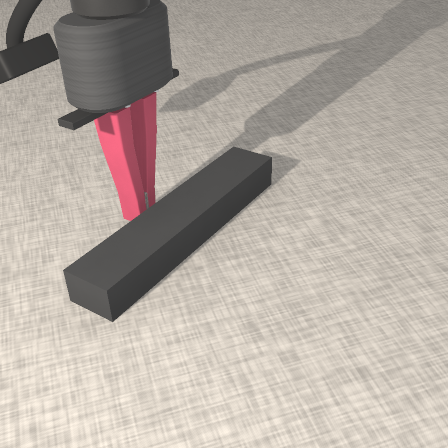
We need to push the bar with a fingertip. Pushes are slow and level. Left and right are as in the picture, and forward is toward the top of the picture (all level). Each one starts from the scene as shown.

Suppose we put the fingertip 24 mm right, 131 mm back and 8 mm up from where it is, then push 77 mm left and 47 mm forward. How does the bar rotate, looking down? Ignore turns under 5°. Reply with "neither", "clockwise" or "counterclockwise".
clockwise

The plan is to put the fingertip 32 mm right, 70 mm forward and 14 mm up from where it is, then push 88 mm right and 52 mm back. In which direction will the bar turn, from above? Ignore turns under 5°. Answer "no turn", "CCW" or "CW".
CW

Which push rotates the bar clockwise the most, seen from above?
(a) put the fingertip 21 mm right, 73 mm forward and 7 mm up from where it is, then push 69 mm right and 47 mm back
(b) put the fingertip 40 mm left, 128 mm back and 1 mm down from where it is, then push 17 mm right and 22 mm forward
(a)

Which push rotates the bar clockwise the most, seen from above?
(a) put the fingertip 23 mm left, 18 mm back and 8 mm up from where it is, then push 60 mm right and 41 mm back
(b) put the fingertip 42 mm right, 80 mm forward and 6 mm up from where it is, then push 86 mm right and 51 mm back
(b)

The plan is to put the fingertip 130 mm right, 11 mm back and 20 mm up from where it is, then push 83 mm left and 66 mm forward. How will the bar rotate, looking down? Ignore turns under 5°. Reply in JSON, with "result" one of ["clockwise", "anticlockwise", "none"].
{"result": "anticlockwise"}

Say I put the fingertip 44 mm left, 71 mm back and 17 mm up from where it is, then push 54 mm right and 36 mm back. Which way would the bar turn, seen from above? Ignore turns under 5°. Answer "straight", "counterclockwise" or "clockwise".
counterclockwise

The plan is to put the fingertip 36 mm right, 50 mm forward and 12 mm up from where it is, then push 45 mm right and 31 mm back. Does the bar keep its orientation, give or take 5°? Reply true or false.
false

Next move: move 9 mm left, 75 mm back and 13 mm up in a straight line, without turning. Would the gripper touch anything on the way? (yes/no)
yes

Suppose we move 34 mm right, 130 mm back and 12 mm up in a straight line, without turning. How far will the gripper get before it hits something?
About 19 mm

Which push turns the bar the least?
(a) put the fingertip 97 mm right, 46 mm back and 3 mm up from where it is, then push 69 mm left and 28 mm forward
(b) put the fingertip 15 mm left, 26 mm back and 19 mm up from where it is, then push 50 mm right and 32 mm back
(a)
